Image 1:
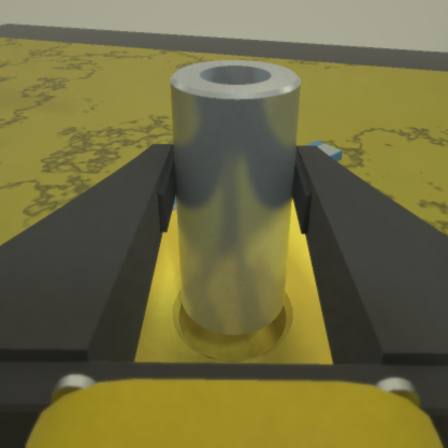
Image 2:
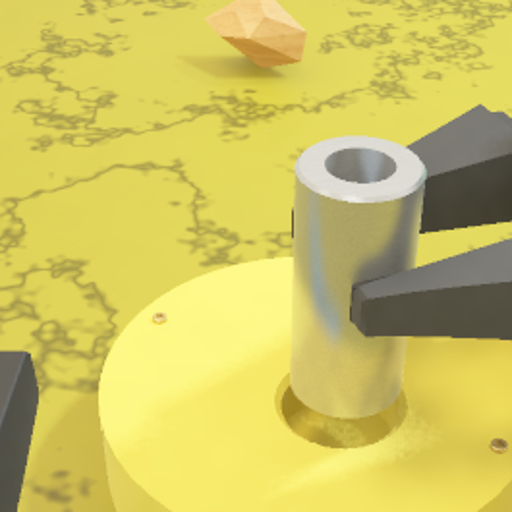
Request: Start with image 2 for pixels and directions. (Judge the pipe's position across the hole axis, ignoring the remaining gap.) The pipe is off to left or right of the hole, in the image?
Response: Right
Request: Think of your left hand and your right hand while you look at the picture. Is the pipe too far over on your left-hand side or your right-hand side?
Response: It's too far over on the right-hand side.
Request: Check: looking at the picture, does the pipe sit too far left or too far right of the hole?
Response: Too far right
